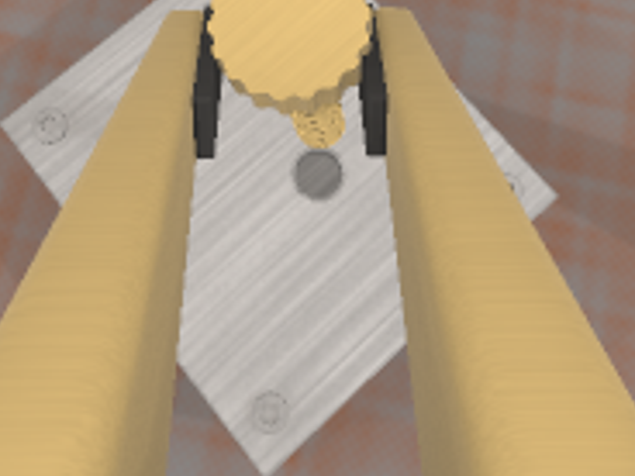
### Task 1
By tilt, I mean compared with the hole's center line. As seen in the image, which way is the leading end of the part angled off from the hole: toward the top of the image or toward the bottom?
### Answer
bottom

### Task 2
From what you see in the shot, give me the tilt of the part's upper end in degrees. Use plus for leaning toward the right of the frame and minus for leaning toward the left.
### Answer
-6°

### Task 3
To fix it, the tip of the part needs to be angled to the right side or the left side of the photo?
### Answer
It needs to be angled to the left side.

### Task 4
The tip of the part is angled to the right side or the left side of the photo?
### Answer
It is angled to the right side.

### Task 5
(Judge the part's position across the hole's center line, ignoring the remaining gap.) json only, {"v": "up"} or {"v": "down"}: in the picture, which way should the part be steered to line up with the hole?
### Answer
{"v": "down"}

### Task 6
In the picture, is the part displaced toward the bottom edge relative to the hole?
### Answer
No

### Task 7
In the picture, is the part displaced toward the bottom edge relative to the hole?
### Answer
No
